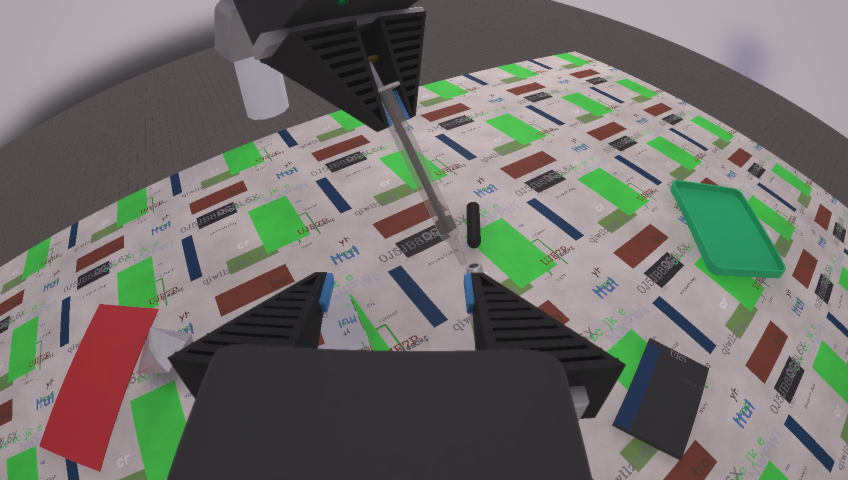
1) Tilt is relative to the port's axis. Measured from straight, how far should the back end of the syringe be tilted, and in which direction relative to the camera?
5°, toward the camera
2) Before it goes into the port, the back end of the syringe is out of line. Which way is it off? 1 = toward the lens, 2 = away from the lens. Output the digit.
2
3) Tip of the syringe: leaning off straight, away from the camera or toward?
Toward
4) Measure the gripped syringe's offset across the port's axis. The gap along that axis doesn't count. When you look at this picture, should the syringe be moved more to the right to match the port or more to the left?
right
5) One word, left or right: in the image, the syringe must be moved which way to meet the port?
right
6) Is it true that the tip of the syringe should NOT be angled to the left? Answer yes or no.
no
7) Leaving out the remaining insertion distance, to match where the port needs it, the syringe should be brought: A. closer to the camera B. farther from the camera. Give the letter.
B
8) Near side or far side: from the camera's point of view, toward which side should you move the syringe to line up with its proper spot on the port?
Far side
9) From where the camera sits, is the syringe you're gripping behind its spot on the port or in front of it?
In front
